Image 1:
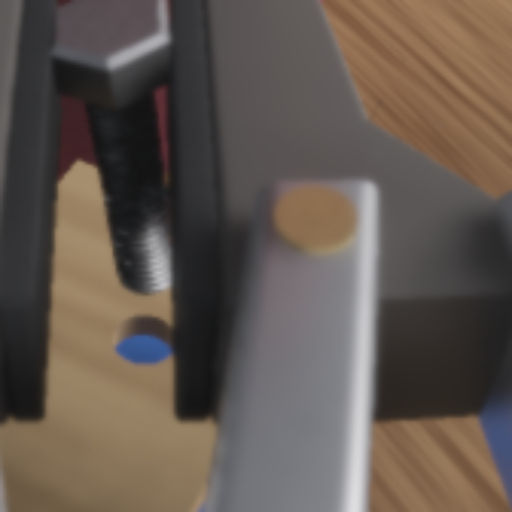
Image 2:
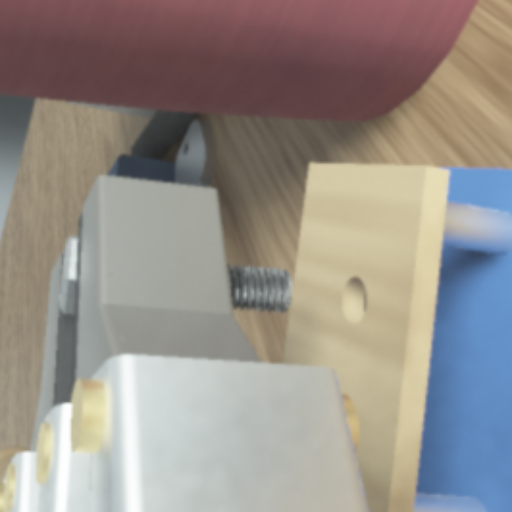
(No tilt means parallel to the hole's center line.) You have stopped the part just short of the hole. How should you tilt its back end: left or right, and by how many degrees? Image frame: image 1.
Right, 9°

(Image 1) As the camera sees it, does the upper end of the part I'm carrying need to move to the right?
Yes
